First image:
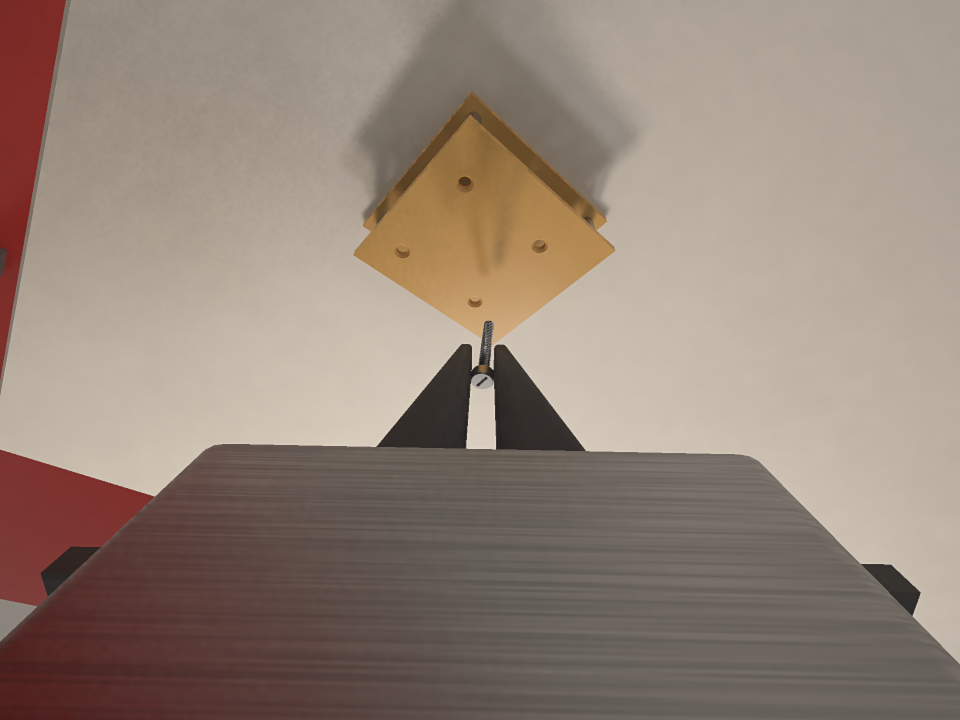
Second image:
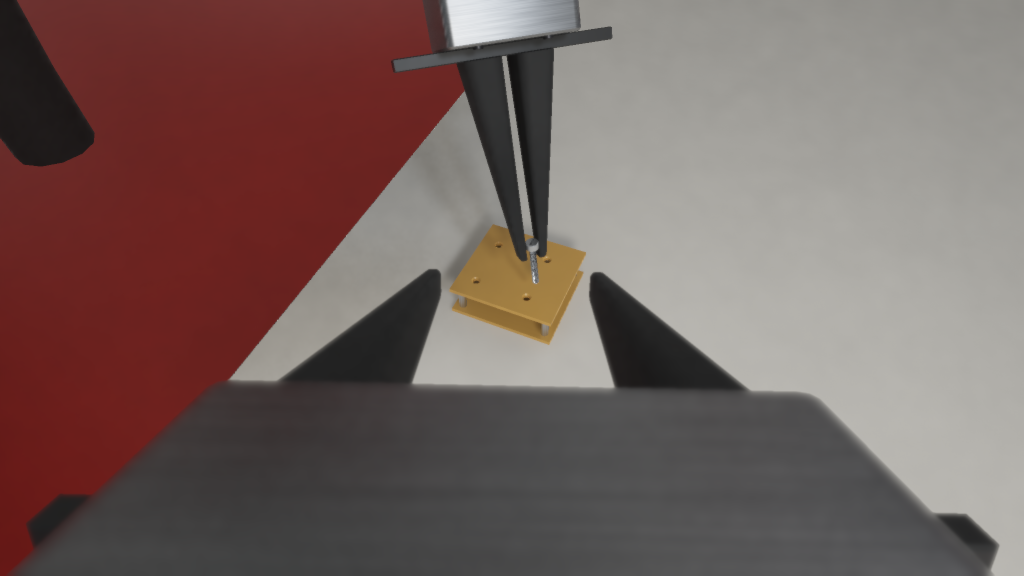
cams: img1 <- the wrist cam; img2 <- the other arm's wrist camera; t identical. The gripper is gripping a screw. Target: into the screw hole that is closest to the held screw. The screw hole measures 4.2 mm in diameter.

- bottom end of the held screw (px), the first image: (489, 324)
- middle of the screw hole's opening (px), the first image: (474, 301)
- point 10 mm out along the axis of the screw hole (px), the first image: (474, 319)
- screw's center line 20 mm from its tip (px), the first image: (484, 359)
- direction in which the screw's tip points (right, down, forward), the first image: [0.09, -0.65, 0.76]
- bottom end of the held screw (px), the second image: (535, 281)
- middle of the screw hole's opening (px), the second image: (526, 297)
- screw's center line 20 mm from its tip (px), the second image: (533, 256)
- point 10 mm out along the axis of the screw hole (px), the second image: (526, 286)
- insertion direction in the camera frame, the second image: [0.00, 0.65, 0.76]
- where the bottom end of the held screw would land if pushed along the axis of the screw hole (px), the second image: (535, 295)
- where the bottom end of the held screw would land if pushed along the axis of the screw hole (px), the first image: (489, 302)

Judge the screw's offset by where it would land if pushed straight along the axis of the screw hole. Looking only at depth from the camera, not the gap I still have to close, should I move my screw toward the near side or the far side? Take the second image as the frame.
Toward the near side.

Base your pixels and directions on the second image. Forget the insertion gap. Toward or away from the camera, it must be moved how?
Toward the camera

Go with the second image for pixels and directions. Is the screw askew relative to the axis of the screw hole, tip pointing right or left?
right

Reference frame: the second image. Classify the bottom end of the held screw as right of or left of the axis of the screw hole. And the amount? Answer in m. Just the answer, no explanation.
0.0052 m right

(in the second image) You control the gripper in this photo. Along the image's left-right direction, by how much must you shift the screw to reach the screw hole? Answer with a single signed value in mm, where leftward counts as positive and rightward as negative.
+5.2 mm

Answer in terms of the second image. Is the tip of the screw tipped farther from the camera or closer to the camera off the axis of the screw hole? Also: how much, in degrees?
4 degrees closer

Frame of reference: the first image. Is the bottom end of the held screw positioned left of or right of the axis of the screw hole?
right

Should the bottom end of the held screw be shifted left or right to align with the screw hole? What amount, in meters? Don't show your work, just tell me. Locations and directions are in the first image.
0.0055 m left
